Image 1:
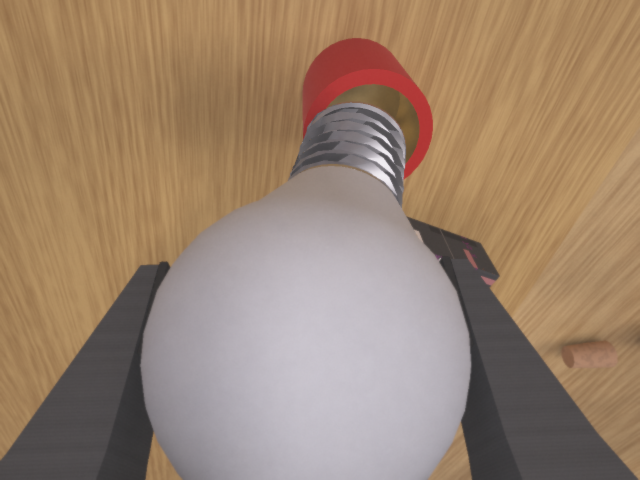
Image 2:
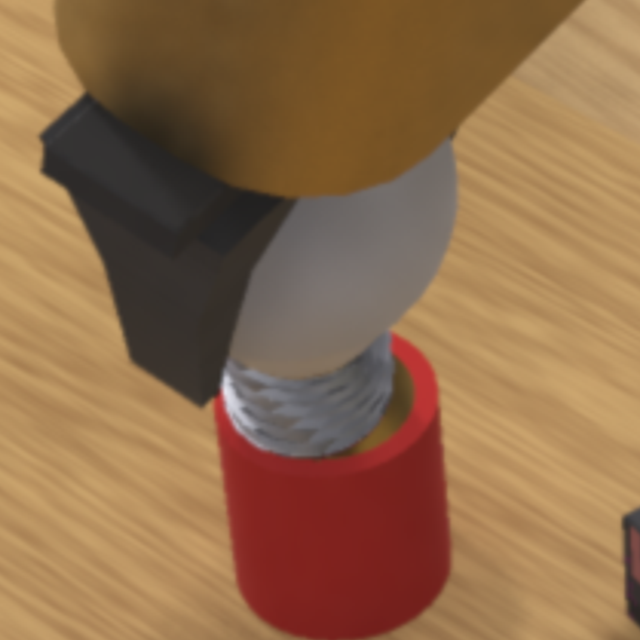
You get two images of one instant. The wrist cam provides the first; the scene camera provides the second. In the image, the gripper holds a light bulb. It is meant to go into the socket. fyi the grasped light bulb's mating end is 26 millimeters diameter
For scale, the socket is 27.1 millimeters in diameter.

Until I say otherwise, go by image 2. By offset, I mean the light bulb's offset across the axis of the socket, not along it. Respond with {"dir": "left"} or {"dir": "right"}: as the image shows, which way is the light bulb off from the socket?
{"dir": "left"}
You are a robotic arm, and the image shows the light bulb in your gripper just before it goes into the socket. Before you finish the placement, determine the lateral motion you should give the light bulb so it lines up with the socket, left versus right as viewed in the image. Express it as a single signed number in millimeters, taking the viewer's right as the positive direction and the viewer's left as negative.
+2.3 mm
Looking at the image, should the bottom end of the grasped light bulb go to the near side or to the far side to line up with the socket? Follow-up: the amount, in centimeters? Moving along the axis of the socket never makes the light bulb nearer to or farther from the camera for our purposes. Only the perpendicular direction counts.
0.30 cm to the far side
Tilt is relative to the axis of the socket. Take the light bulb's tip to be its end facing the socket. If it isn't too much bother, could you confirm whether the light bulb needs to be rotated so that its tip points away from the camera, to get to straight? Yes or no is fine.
No
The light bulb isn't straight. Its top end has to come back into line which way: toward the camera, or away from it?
away
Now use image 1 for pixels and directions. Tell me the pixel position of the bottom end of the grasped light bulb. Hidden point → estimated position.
[355, 146]
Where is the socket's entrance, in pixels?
[367, 137]
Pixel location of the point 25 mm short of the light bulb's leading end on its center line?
[339, 213]
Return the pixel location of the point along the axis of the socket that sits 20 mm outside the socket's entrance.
[379, 173]
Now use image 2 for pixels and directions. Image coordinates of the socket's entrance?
[325, 397]
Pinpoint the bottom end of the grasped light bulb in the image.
[309, 388]
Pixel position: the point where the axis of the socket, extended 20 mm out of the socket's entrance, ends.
[315, 299]
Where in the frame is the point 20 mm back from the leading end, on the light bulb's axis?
[300, 320]
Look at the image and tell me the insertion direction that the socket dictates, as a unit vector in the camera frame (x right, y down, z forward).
[0.04, 0.74, 0.68]
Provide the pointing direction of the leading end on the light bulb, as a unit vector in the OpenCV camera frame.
[0.02, 0.51, 0.86]
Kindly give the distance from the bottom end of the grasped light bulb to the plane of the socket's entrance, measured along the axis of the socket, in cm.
0.51
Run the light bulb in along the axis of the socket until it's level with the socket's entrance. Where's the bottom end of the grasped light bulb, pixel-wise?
[312, 412]
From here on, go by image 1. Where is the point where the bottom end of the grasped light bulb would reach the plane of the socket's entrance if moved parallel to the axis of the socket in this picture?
[353, 137]
